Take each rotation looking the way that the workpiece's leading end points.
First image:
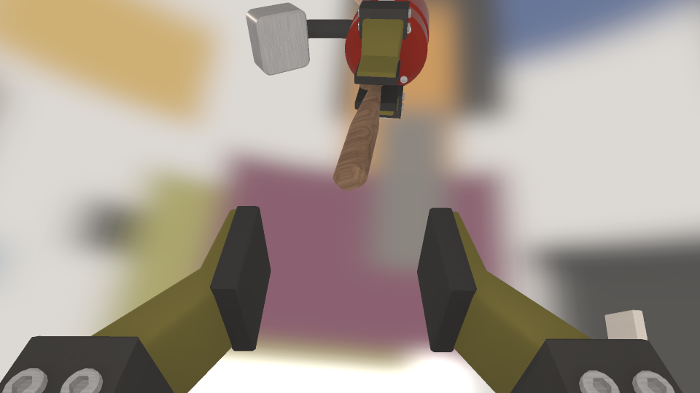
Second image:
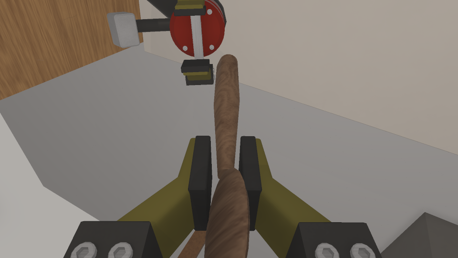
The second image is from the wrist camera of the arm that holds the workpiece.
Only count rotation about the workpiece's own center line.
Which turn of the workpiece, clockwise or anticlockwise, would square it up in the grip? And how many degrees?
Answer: 26° anticlockwise
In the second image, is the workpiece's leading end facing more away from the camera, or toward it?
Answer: away
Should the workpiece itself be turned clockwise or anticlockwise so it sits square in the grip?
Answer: anticlockwise
